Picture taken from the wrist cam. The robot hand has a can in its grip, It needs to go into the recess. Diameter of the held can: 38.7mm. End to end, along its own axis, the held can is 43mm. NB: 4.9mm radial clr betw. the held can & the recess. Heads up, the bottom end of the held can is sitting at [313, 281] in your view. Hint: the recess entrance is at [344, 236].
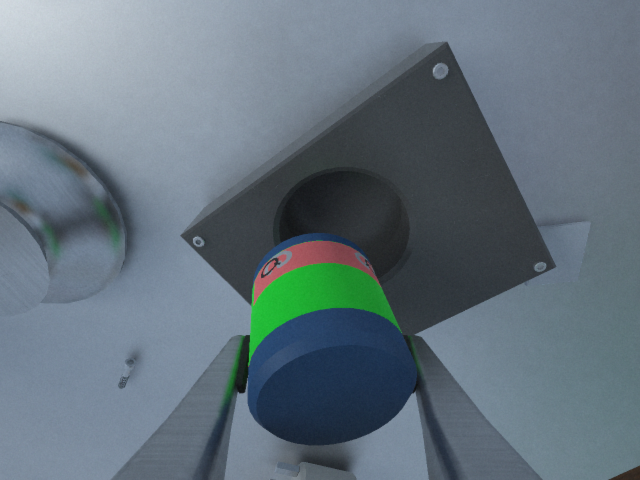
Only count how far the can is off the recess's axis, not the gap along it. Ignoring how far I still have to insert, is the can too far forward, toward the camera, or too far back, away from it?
It's too far back.
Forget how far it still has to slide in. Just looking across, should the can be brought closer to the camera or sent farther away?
closer
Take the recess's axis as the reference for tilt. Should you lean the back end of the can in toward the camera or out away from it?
toward
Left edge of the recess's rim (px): [278, 234]
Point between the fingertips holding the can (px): [326, 338]
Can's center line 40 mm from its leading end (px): [333, 388]
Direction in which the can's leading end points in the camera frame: [-0.15, -0.50, 0.85]
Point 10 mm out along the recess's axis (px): [344, 250]
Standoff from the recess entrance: 20 mm
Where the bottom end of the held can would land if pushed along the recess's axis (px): [316, 251]
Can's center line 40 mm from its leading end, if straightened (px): [303, 384]
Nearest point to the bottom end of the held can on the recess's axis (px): [345, 265]
